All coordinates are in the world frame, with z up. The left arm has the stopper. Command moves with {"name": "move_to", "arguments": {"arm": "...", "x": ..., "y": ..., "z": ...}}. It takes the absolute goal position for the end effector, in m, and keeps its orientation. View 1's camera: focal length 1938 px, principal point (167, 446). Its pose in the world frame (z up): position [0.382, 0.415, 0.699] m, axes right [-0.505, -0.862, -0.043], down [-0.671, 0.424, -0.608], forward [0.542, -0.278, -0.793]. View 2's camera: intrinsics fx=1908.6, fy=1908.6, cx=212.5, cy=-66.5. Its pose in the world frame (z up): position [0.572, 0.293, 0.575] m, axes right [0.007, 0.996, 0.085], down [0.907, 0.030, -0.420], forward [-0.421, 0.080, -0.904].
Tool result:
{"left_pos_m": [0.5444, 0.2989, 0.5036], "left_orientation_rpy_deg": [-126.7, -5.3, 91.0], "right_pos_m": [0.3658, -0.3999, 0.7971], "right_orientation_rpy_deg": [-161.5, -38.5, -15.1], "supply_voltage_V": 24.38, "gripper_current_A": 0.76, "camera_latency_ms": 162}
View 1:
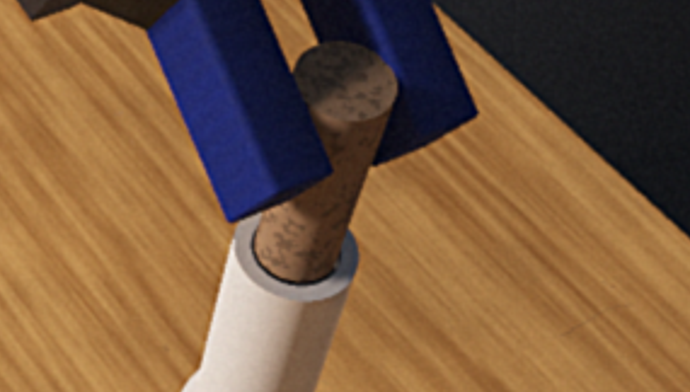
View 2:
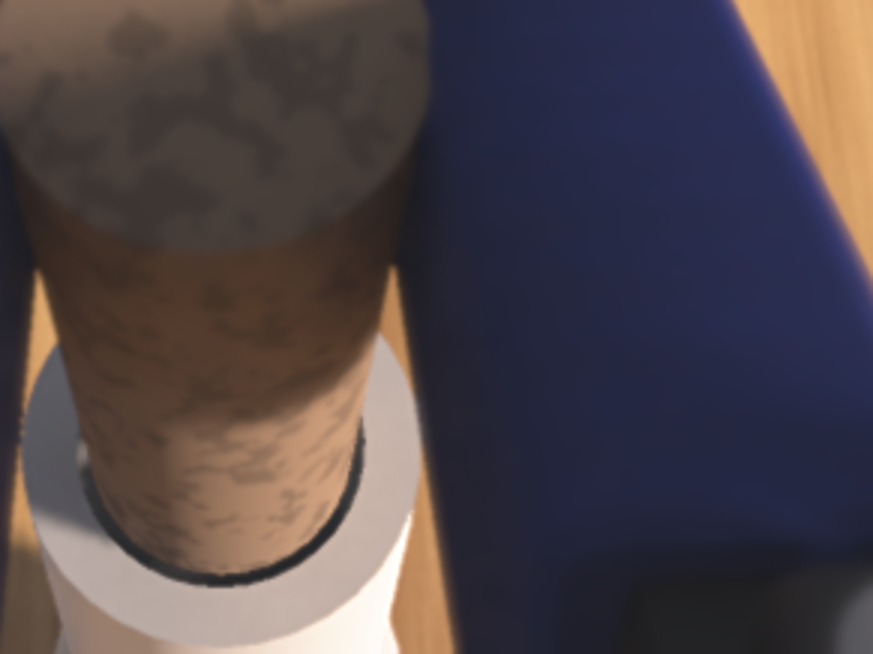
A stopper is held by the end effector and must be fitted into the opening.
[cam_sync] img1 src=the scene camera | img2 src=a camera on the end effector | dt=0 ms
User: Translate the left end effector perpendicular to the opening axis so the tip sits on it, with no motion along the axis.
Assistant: {"name": "move_to", "arguments": {"arm": "left", "x": 0.5443, "y": 0.2989, "z": 0.5036}}
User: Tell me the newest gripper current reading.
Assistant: 0.76 A
